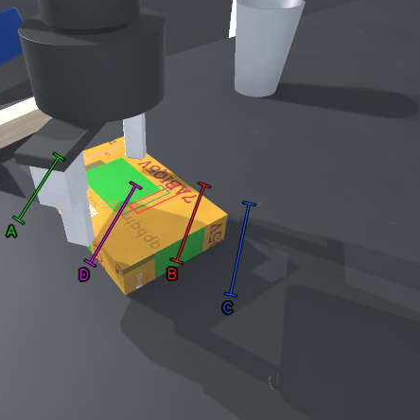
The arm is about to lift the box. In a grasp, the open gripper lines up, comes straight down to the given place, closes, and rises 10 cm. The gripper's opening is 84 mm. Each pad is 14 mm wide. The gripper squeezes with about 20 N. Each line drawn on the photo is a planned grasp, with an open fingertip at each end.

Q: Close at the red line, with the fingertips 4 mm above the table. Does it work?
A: No
